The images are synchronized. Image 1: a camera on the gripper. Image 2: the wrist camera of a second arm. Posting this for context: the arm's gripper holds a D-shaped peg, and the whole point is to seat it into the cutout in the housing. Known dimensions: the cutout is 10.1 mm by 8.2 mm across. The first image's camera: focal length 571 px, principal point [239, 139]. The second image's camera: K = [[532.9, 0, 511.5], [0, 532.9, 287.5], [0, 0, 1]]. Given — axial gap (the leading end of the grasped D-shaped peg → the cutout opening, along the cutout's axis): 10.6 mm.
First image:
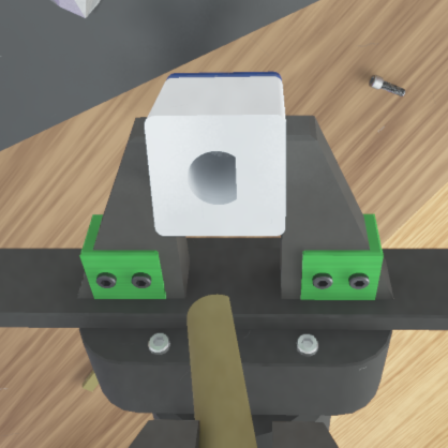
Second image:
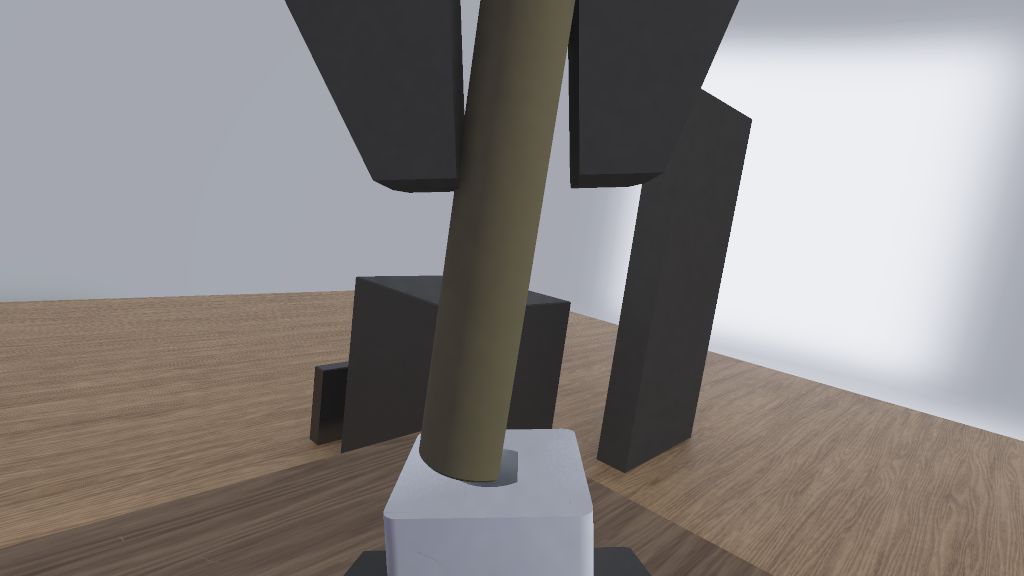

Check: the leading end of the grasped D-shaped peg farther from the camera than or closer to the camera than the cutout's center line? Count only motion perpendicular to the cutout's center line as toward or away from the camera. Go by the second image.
closer
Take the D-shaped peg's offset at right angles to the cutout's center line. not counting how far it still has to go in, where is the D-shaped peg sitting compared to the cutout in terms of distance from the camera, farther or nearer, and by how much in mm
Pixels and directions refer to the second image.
nearer, 19.4 mm
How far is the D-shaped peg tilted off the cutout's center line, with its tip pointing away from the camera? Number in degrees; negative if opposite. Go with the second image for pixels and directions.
1
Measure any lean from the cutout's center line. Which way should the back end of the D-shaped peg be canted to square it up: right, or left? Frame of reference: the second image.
It should be canted left.
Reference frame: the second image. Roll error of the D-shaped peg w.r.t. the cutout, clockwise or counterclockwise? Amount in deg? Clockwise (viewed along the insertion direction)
0 deg
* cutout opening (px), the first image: [217, 178]
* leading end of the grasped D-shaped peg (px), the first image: [213, 315]
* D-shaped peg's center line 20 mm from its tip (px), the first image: [229, 418]
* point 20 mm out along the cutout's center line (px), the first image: [206, 248]
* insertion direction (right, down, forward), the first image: [0.04, -0.41, 0.91]
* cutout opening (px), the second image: [492, 466]
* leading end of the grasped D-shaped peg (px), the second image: [470, 457]
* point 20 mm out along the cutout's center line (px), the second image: [487, 309]
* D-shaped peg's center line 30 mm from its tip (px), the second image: [524, 100]
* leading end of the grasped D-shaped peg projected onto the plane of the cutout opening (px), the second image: [474, 570]
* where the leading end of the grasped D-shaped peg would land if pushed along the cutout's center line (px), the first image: [218, 274]
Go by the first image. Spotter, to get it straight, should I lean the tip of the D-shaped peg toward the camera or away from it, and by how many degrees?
Toward the camera, 2°
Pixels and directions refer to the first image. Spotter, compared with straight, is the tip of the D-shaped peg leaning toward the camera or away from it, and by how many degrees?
Away from the camera, 2°
